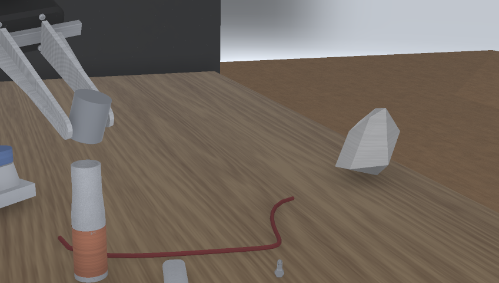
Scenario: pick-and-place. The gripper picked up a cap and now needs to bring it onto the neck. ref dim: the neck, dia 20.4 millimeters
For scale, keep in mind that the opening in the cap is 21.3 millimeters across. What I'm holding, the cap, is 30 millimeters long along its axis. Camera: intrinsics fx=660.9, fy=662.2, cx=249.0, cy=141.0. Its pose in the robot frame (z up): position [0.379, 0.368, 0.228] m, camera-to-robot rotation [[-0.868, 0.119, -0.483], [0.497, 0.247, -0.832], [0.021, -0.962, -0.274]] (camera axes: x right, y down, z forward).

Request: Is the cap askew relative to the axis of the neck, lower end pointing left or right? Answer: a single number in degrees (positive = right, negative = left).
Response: -14

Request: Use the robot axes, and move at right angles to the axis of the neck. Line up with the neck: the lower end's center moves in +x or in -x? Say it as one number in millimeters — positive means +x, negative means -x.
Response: 0.5

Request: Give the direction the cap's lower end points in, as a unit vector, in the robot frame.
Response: [0.20, -0.21, -0.96]

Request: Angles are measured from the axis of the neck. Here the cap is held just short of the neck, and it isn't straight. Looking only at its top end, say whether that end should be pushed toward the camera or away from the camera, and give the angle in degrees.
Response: Away from the camera, 9°

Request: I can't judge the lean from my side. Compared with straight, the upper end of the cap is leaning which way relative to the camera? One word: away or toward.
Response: toward

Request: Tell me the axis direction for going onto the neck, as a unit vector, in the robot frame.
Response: [0.00, 0.00, -1.00]

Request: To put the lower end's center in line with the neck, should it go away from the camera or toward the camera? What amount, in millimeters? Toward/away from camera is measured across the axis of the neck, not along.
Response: Can't tell exactly from this view: somewhere between 10.0 mm toward and 0.0 mm. I'd look again from closer, or from another side.

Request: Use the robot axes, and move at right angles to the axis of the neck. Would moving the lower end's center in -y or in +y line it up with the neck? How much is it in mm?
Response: +y, 2.6 mm

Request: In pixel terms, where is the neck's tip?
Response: (85, 163)

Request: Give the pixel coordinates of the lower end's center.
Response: (84, 136)

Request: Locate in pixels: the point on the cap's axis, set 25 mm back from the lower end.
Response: (91, 102)

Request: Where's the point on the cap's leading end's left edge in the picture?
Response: (65, 132)

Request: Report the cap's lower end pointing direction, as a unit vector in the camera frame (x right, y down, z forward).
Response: [-0.30, 0.89, 0.34]

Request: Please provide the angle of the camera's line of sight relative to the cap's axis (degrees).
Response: 67 degrees

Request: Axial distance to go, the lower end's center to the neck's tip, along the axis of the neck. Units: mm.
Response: 19.3 mm

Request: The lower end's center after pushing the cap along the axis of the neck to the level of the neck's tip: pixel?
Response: (85, 162)

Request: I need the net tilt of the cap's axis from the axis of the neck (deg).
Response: 17 degrees
